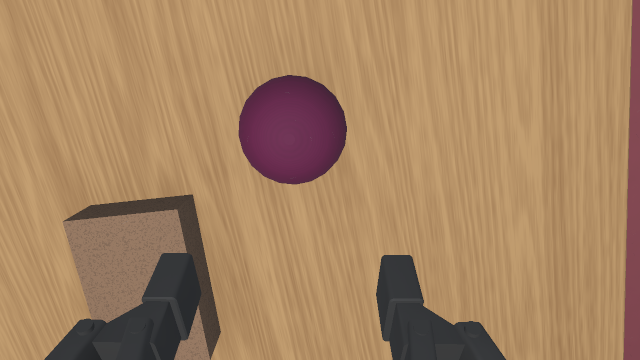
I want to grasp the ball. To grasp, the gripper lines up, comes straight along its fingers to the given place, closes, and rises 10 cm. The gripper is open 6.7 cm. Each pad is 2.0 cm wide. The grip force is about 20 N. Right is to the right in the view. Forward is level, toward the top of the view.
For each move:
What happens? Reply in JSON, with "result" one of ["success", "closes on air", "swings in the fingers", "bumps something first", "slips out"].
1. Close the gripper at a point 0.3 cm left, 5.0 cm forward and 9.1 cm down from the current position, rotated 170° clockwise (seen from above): {"result": "success"}
